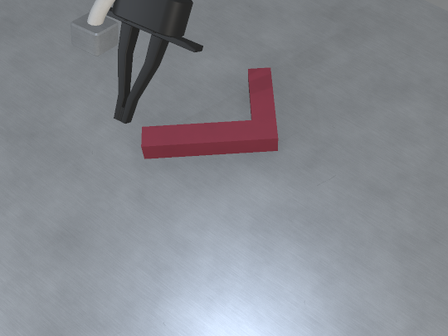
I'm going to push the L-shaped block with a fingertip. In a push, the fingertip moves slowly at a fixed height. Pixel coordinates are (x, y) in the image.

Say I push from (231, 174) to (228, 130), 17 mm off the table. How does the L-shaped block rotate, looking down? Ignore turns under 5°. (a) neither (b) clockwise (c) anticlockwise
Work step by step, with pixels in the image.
In the image, it goes mostly up.
The center of mass is at (227, 125).
The push's line passes through the center of mass.
Pushing up, through the center of mass, slides it with almost no turn.
Answer: a
